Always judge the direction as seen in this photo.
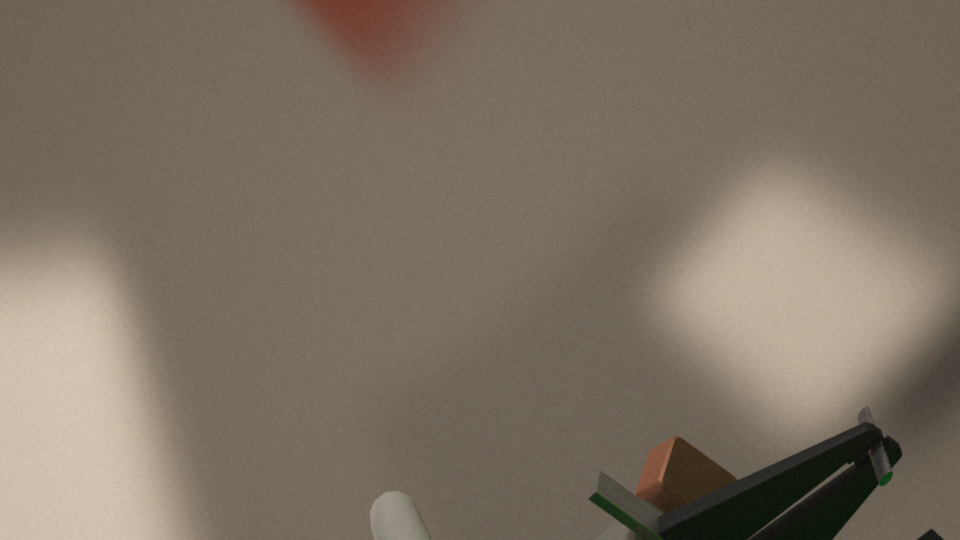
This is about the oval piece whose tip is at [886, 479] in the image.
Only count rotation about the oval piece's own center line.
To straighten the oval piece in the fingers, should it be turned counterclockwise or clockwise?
Clockwise
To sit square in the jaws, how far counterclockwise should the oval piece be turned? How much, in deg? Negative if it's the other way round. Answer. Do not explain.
-15
